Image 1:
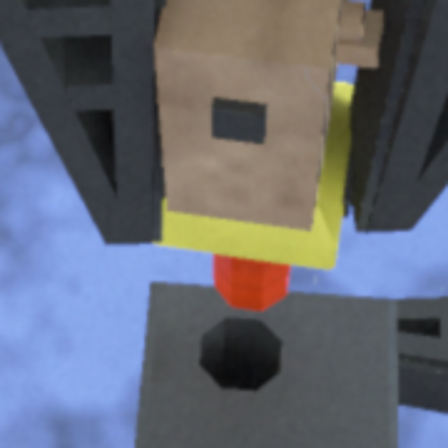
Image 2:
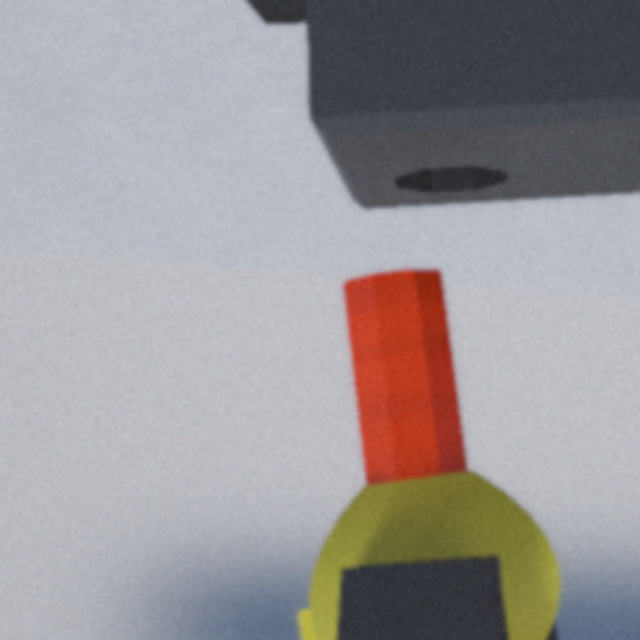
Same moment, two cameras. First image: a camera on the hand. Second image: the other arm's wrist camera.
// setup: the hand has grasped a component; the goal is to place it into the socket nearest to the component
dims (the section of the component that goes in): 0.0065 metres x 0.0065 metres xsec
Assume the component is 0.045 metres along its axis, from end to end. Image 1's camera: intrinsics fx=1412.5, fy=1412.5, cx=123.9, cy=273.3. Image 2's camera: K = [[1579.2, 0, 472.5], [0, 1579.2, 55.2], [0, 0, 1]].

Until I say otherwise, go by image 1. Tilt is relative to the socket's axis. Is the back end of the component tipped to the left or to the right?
left
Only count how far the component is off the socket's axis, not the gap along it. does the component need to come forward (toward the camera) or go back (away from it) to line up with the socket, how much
forward, 4 mm
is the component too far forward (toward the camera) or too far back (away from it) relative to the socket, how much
too far back, 4 mm
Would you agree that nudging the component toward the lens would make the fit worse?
No
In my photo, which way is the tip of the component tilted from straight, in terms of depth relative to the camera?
Away from the camera
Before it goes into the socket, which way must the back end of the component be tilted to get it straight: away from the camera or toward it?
The back end must be tilted 5° away from the camera.
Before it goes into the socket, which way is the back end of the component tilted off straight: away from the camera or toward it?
The back end is tilted 5° toward the camera.
